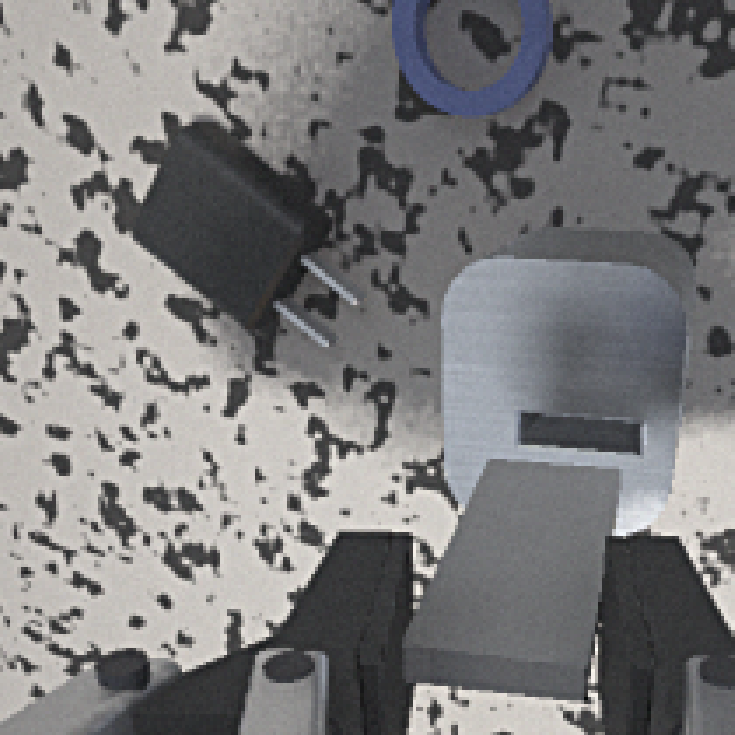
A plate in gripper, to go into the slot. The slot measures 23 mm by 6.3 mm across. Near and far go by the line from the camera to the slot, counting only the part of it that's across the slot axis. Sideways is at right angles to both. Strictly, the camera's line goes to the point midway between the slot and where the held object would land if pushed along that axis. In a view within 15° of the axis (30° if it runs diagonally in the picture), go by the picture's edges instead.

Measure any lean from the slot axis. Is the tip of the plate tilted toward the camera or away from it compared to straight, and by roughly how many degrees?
Toward the camera, 3°
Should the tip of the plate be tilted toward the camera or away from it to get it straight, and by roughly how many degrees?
Away from the camera, 3°
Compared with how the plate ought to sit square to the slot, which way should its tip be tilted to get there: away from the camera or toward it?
Away from the camera
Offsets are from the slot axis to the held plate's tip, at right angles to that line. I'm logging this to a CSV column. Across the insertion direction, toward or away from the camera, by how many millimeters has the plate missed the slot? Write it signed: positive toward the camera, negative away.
-1.8
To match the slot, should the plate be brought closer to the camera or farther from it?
Closer
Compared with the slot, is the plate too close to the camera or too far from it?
Too far
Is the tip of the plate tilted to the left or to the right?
The tip is tilted to the left.
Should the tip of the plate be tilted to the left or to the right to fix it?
The tip should be tilted to the right.
